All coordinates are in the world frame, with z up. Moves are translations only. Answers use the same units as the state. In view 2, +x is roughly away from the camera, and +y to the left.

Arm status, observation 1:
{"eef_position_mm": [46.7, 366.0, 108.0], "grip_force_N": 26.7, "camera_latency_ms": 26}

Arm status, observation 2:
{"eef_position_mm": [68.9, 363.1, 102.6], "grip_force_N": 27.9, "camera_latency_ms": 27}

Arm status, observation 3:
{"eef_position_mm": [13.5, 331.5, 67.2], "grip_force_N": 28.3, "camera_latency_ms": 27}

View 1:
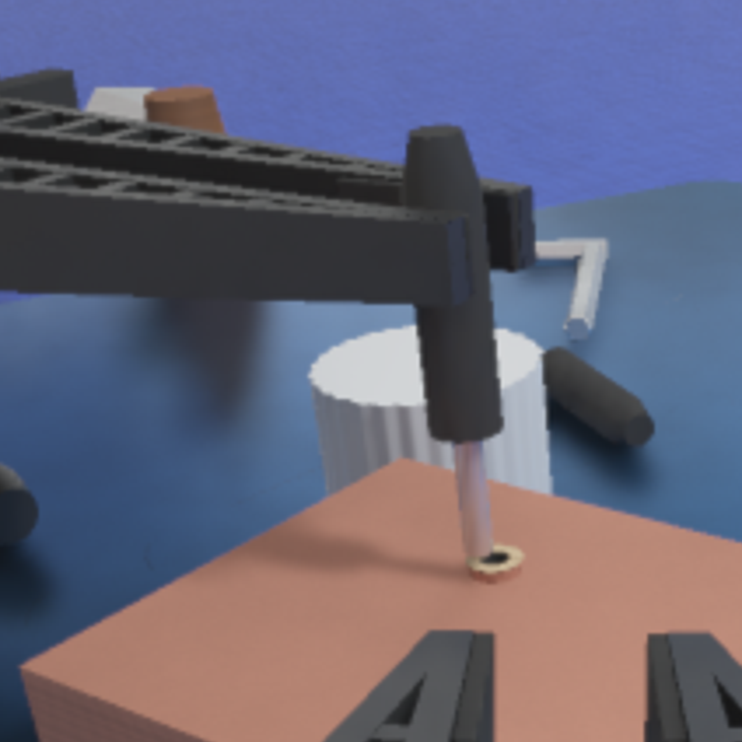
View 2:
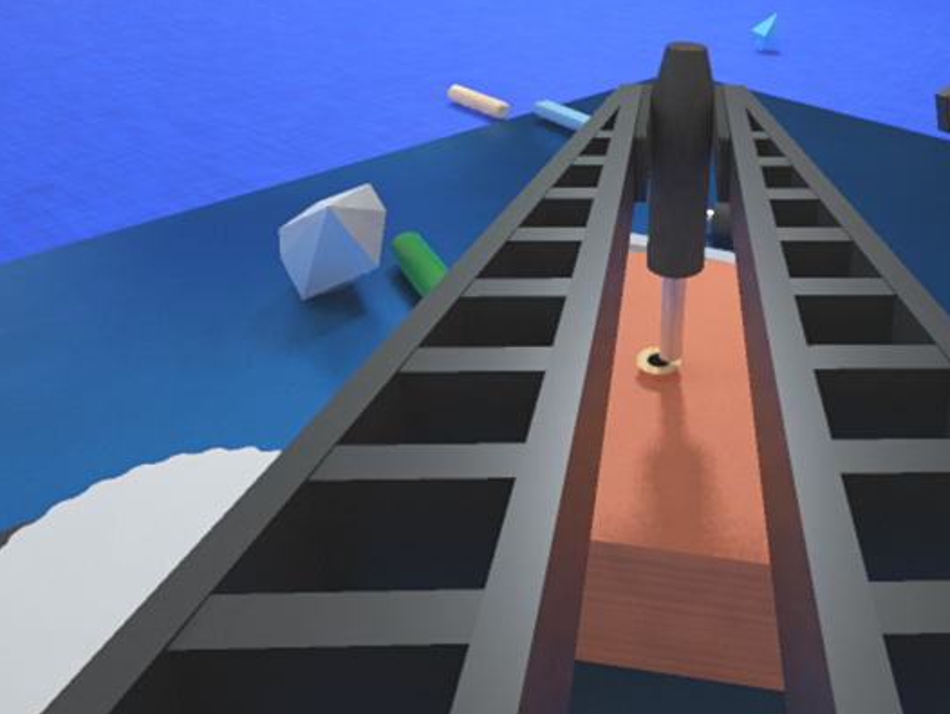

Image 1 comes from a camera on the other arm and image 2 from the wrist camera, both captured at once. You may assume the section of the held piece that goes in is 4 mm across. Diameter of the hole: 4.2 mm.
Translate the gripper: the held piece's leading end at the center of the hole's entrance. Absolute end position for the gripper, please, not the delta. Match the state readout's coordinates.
[14.3, 333.6, 65.8]
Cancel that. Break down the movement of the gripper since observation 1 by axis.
[-33.2, -34.5, -40.8]
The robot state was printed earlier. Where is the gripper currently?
[13.5, 331.5, 67.2]
